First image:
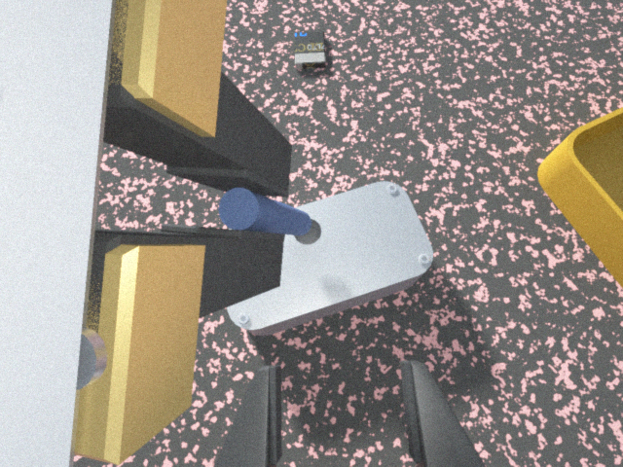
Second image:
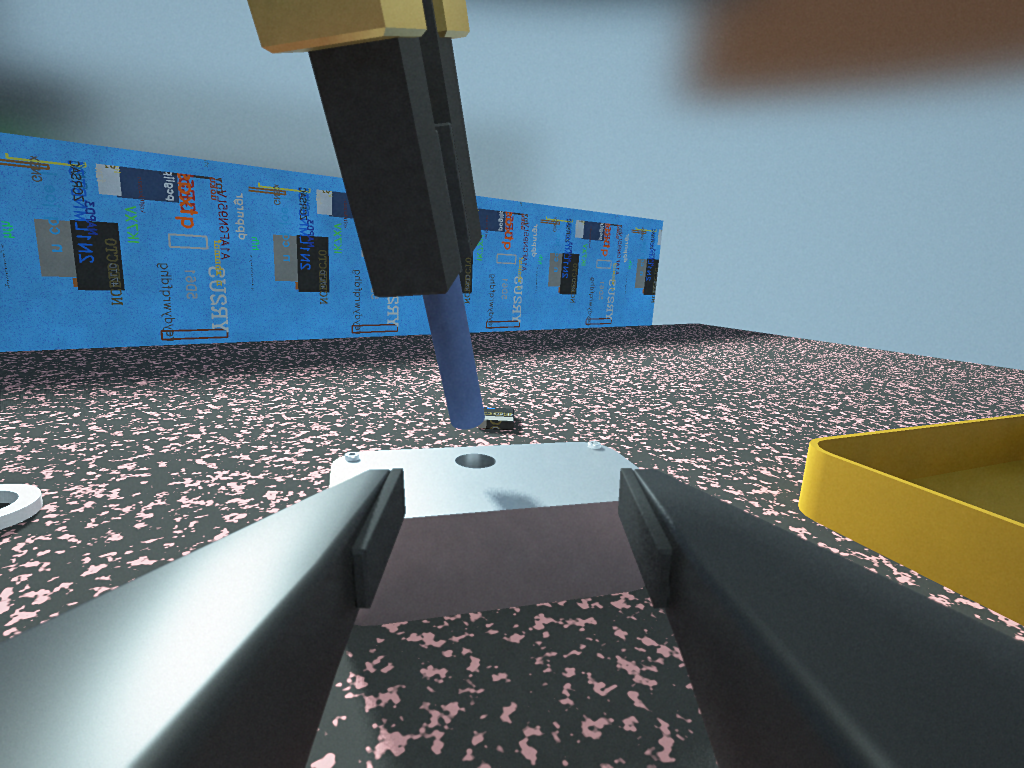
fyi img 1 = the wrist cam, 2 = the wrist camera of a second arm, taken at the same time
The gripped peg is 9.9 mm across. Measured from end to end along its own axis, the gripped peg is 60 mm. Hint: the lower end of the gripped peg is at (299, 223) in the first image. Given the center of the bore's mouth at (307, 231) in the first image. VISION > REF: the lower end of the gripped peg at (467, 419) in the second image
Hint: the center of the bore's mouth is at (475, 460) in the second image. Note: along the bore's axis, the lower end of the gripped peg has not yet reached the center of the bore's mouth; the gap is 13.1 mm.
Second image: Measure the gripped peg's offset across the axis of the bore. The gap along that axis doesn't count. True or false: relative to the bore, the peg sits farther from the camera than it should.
False

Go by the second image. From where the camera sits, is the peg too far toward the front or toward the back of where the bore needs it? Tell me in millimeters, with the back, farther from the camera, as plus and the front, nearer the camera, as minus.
-1.3 mm

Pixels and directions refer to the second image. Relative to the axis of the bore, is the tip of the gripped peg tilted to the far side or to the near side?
Far side

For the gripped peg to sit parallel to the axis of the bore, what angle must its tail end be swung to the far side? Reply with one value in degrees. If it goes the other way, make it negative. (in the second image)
18
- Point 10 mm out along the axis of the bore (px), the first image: (306, 222)
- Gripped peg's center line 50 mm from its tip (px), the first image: (253, 212)
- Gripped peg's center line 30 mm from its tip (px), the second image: (448, 324)
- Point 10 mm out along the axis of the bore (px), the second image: (476, 428)
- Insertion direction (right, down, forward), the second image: [-0.05, 0.97, 0.22]
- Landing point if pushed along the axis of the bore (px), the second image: (466, 462)
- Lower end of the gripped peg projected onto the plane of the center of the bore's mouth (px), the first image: (301, 234)

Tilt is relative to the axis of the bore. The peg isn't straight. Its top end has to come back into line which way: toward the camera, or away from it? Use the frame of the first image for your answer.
away
